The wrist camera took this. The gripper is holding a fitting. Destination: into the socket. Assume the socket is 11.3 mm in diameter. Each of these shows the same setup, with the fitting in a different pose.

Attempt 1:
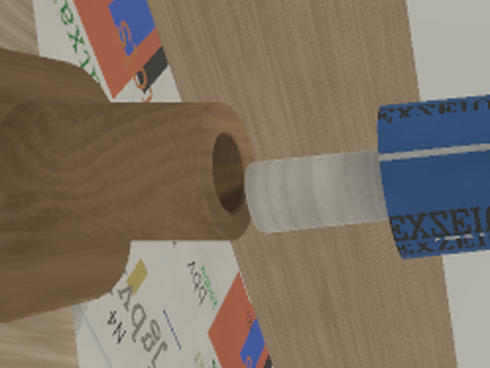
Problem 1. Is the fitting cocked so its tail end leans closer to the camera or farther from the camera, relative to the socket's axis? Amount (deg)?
Farther, 4°
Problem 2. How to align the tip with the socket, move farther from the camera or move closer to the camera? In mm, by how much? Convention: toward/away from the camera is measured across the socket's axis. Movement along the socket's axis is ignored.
Closer, 0.9 mm
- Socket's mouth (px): (230, 172)
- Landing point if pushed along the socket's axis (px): (234, 198)

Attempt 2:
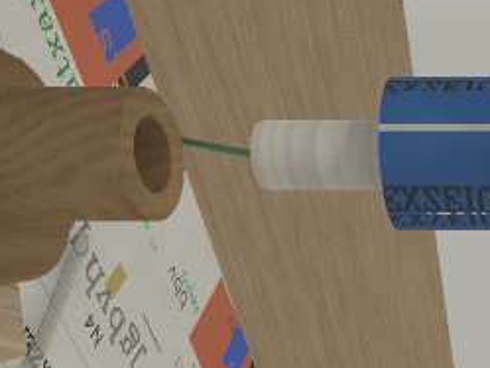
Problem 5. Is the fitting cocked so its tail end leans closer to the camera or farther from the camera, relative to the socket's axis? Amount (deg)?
0°
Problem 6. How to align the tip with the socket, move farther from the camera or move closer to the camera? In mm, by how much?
0.0 mm
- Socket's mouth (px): (154, 155)
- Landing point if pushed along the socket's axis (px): (154, 155)

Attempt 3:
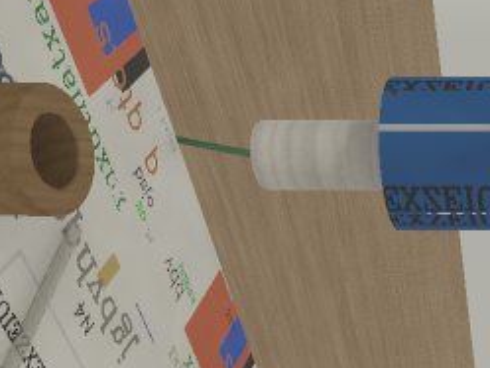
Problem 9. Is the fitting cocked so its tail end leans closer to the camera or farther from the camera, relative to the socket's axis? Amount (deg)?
Farther, 2°
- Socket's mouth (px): (56, 150)
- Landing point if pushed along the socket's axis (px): (56, 150)

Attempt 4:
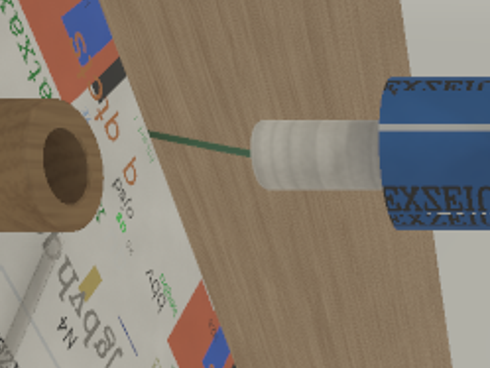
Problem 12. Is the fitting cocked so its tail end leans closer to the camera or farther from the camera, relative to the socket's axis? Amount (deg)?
0°
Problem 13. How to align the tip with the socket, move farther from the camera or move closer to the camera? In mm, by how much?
Farther, 0.2 mm
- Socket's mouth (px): (68, 166)
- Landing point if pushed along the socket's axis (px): (65, 155)

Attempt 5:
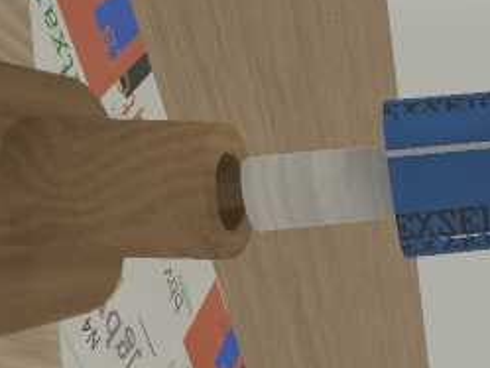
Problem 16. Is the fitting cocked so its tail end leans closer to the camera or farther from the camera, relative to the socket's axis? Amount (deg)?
Farther, 7°
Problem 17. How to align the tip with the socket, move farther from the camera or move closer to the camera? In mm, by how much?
Farther, 3.9 mm
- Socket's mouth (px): (231, 192)
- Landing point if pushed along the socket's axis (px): (221, 193)

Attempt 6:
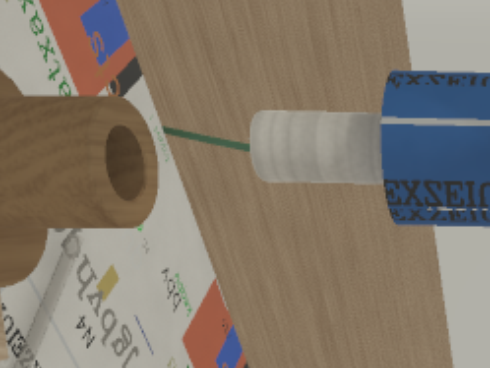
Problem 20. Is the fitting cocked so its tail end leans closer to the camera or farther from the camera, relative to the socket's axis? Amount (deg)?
Farther, 1°
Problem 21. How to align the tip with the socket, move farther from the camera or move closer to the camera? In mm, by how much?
Farther, 2.3 mm
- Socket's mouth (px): (127, 163)
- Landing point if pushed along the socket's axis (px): (117, 146)

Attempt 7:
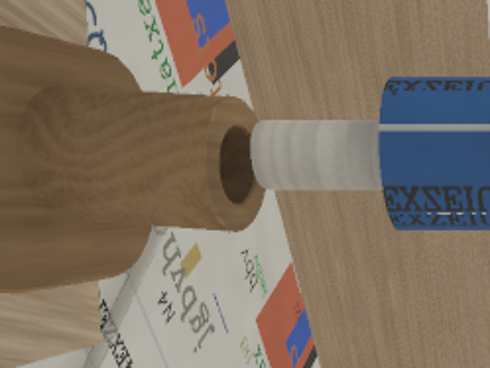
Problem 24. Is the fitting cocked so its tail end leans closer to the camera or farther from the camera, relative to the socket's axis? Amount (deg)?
Farther, 4°
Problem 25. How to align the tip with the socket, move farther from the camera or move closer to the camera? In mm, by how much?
Closer, 1.6 mm
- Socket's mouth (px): (239, 165)
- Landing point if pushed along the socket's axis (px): (244, 154)

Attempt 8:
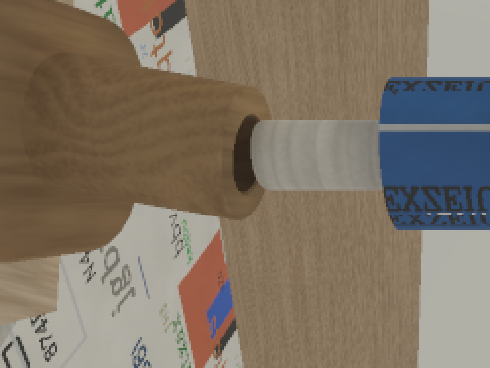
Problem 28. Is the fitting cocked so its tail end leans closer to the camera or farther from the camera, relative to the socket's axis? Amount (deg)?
Closer, 1°
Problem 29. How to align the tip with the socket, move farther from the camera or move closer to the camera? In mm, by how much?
Closer, 1.6 mm
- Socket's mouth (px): (249, 154)
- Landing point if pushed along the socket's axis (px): (253, 153)
